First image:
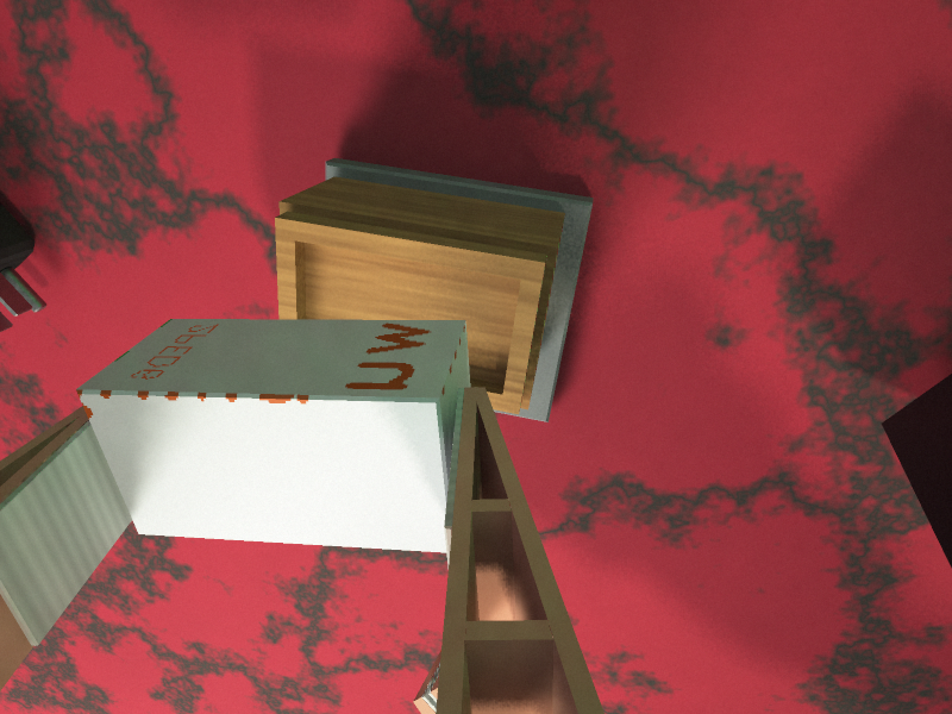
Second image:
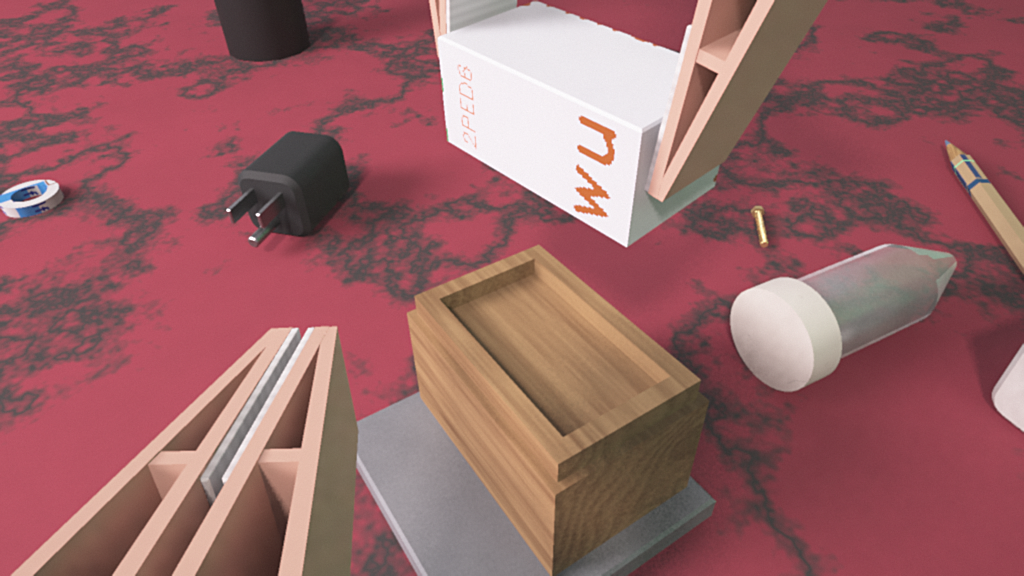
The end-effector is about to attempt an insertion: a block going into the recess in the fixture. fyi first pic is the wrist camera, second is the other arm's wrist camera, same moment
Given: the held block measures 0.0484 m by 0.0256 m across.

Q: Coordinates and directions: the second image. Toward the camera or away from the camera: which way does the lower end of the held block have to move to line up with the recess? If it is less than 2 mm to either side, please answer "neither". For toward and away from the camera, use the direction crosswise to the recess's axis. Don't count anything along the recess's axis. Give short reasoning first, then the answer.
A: The second image: leading end at [574, 164], recess at [546, 334]
The first image: leading end at [328, 387], recess at [401, 319]
Let g be the gap along the axis, d the offset away from the second image's camera, and s the offset to the right in the second image
s ≈ 4.7 mm
In the second image it looks 34.1 mm out along the axis: 0.72 g + 0.69 d - 0.01 s = 34.1
In the first image it looks -3.0 mm across the axis (right is positive): -0.99 d + 0.14 s = -3.0
Solving: g = 43.9 mm, d = 3.7 mm
Final answer: Toward
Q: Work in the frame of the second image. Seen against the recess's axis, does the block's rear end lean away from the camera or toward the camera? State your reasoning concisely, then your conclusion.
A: If it were straight, the block would be seen about 61° from end-on
It's seen about 57° from end-on
Its rear end leans 61 - 57 = 4° toward the camera, so its leading end points away from the camera
Final answer: Toward
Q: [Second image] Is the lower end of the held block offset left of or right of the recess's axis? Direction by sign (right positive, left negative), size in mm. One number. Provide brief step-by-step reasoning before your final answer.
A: Leading end at [574, 164], recess at [546, 334]
Gap along the axis ≈ 43.7 mm
Pushed straight in, it lands at [566, 325]
Its miss has a component of 19.5 px right
Scale that way ≈ 4.18 px/mm
Offset = 19.5 / 4.18 = 4.7 mm
Final answer: 4.7
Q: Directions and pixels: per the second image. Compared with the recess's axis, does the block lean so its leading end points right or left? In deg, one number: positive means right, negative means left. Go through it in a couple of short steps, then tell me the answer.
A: Leading end at [574, 164]
20 mm back along its center line: [579, 68]
If it were straight, that would be at [578, 65]
The difference has a component of 0.5 px right
At about 5.6 px/mm, that's 0.5 / 5.6 = 0.1 mm
Its rear end leans asin(0.1 / 20) = 0° that way
Final answer: 0
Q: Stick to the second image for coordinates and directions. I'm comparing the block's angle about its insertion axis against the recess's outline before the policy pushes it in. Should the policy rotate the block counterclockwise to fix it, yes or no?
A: No.
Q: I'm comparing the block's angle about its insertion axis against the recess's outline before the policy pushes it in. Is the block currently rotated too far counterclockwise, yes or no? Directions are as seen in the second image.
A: Yes.
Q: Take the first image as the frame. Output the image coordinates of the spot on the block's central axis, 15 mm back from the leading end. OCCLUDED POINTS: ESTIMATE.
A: [292, 441]
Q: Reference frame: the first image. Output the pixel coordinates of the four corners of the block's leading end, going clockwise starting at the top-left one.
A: [175, 320], [463, 321], [473, 452], [215, 443]
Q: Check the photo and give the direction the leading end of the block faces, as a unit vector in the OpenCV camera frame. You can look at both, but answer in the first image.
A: [0.13, -0.48, 0.87]
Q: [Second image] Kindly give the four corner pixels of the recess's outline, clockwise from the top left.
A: [439, 298], [534, 258], [670, 376], [563, 437]
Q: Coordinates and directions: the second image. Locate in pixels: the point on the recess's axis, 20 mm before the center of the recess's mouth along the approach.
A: [548, 268]
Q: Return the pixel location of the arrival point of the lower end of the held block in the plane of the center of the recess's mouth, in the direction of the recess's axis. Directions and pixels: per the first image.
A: [402, 296]
